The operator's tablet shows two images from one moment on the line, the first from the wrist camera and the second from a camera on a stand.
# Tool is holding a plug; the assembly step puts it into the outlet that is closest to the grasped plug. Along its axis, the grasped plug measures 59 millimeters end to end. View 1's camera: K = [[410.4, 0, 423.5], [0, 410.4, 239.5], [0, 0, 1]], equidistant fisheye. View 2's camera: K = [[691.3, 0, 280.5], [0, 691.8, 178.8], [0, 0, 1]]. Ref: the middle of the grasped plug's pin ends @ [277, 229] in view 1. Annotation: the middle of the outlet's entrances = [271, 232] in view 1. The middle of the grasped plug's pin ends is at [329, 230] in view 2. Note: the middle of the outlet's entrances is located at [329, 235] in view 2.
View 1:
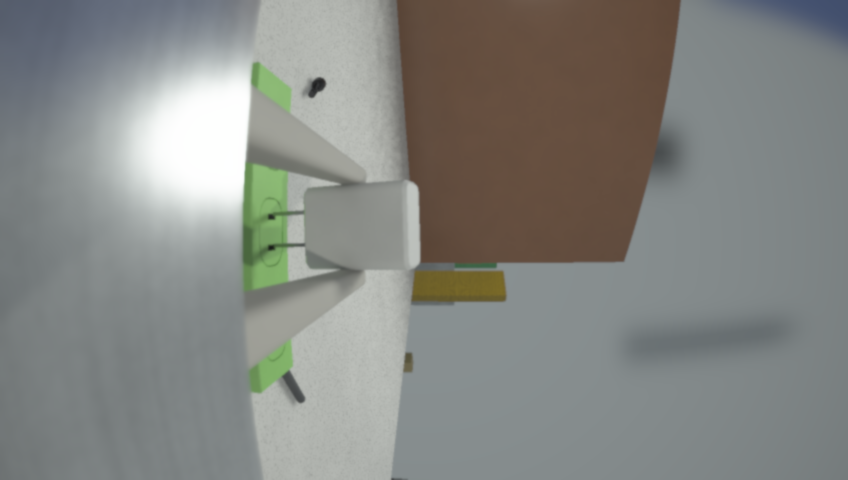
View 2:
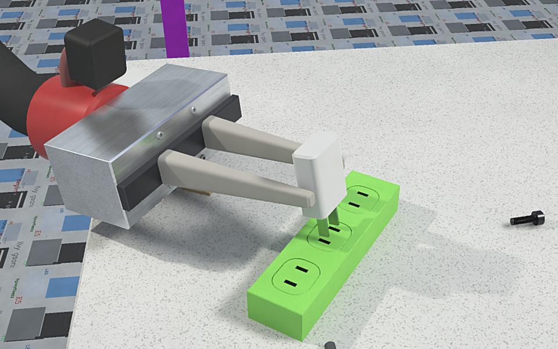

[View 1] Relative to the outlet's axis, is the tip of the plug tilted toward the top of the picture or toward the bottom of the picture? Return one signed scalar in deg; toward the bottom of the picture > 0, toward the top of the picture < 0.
1
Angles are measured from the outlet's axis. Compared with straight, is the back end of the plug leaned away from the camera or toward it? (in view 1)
Toward the camera
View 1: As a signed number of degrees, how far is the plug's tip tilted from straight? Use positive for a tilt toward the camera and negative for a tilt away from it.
-12°
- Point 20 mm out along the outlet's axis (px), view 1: [316, 231]
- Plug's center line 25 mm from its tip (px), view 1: [329, 227]
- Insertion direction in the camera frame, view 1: [-1.00, 0.00, 0.08]
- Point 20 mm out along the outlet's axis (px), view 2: [330, 209]
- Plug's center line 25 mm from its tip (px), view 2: [323, 194]
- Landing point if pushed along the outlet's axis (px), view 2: [329, 234]
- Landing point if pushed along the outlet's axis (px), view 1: [271, 229]
